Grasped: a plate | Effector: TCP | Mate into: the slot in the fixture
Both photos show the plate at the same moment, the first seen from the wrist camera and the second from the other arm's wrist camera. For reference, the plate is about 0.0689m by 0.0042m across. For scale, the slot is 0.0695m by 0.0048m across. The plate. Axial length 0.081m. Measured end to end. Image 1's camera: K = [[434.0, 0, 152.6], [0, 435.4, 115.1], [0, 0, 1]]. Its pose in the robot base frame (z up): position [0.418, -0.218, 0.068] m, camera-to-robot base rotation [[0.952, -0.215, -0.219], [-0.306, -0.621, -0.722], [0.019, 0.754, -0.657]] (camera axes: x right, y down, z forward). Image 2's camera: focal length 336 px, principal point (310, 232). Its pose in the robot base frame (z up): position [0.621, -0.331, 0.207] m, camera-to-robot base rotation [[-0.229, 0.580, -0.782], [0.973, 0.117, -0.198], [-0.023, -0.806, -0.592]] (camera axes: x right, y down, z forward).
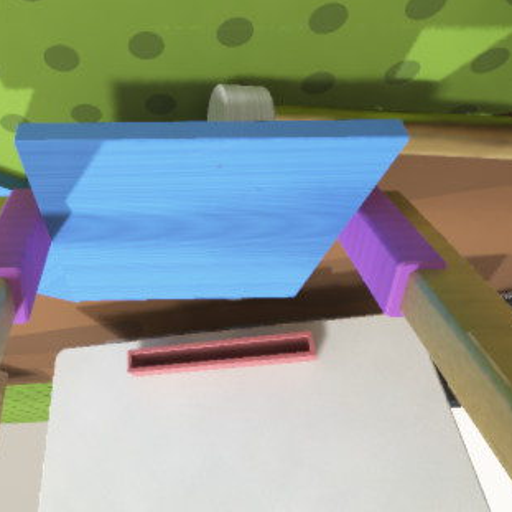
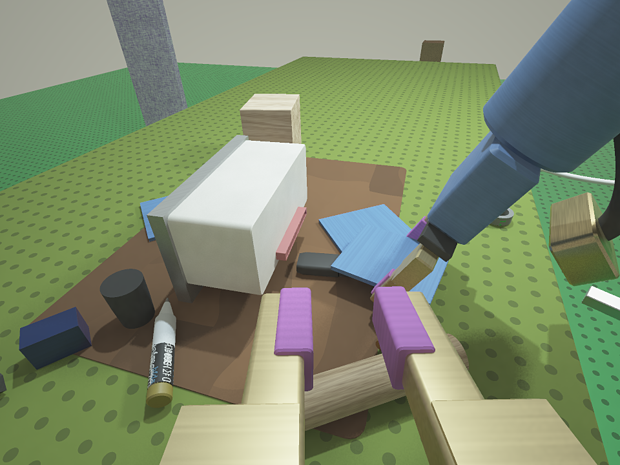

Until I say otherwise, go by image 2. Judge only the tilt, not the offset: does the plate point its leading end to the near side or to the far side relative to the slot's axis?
far side

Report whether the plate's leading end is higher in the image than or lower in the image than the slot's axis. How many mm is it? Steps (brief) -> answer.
Leading end at (349, 245), slot at (297, 231)
Gap along the axis ≈ 48.0 mm
Pushed straight in, it lands at (297, 238)
Its miss has a component of 6.6 px toward the bottom of the picture
Scale that way ≈ 1.09 px/mm
Offset = 6.6 / 1.09 = 6.1 mm
=> lower, 6.1 mm

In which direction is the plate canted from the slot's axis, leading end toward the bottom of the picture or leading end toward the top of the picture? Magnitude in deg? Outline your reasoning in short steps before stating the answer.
Leading end at (349, 245)
50 mm back along its center line: (403, 263)
If it were straight, that would be at (406, 252)
The difference has a component of 11.4 px toward the bottom of the picture
At about 1.18 px/mm, that's 11.4 / 1.18 = 9.7 mm
Its tail end leans asin(9.7 / 50) = 11° that way, so its leading end points toward the top of the picture
=> up, 11°

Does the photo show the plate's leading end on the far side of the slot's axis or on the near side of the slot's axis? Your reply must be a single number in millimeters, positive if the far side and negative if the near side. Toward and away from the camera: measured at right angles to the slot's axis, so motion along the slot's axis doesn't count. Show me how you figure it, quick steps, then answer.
Image 2: leading end at (349, 245), slot at (297, 231)
Image 1: leading end at (184, 292), slot at (216, 352)
Let g be the gap along the axis, d the offset away from image 2's camera, and s the offset downward in image 2
s ≈ 6.0 mm
In image 2 it looks 47.6 mm out along the axis: 0.97 g + 0.24 d = 47.6
In image 1 it looks 18.3 mm out along the axis: 0.27 g + 0.94 d + 0.22 s = 18.3
Solving: g = 48.0 mm, d = 4.3 mm
=> 4.3
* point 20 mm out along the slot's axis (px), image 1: (204, 339)
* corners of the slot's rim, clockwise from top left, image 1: (131, 354), (307, 336), (310, 350), (131, 367)
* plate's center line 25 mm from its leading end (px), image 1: (189, 259)
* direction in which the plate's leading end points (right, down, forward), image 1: [-0.01, 0.66, 0.75]
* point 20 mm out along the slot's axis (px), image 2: (318, 234)
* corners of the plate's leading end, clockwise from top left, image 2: (365, 224), (364, 227), (330, 269), (330, 265)
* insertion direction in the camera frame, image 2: [-0.97, -0.12, 0.20]
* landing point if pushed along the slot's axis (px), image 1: (215, 331)

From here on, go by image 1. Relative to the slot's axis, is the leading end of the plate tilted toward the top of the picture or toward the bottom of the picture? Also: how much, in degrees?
0°
